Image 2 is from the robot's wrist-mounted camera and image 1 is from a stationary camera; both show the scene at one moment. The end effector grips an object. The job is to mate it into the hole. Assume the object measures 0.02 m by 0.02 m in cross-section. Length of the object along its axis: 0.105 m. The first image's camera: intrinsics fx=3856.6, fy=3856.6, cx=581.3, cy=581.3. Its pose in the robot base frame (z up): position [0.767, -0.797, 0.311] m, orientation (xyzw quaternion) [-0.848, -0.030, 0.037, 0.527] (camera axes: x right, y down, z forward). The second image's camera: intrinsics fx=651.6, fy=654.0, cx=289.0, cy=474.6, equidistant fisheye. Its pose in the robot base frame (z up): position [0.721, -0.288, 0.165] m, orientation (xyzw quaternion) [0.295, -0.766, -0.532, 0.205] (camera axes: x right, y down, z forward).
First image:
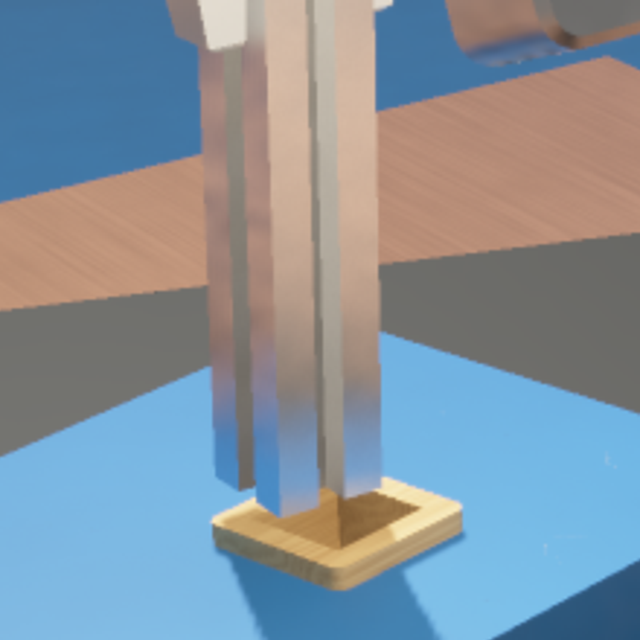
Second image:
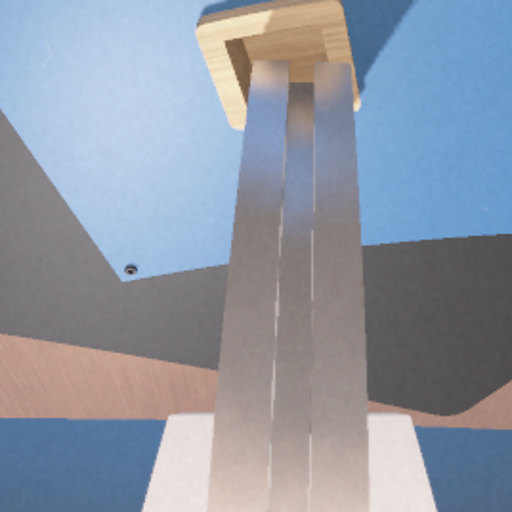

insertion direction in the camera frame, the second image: [0.00, -0.94, 0.35]
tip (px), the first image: (298, 482)

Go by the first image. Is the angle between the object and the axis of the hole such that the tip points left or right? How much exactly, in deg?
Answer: 2° left

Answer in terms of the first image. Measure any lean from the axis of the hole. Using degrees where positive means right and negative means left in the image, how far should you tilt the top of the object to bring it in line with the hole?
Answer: -2°
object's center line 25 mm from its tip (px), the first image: (294, 342)
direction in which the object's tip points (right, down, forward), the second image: [0.03, -0.93, 0.37]
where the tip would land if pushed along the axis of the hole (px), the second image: (301, 84)

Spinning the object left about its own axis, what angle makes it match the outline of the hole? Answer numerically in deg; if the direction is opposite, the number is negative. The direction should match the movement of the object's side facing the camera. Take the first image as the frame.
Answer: -12

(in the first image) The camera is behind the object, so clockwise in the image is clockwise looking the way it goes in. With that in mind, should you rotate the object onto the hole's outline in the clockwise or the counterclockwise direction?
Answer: Rotate it in the counterclockwise direction.

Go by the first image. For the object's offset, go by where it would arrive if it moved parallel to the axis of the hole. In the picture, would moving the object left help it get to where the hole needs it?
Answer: No
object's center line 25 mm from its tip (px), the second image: (299, 171)
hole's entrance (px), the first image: (336, 513)
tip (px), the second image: (301, 98)
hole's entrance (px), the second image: (281, 68)
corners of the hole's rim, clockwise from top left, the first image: (249, 518), (335, 477), (423, 508), (337, 550)
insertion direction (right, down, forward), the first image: [0.03, 0.90, 0.44]

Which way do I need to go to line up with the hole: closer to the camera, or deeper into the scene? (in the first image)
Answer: Closer to the camera.

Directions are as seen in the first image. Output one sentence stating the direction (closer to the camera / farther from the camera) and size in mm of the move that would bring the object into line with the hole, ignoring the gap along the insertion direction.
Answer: Move it 1.6 mm closer to the camera.
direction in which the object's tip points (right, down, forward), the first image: [-0.01, 0.90, 0.44]
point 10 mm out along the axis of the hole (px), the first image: (333, 458)
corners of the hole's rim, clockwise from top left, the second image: (223, 40), (320, 23), (336, 97), (247, 111)
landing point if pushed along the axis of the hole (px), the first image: (300, 511)
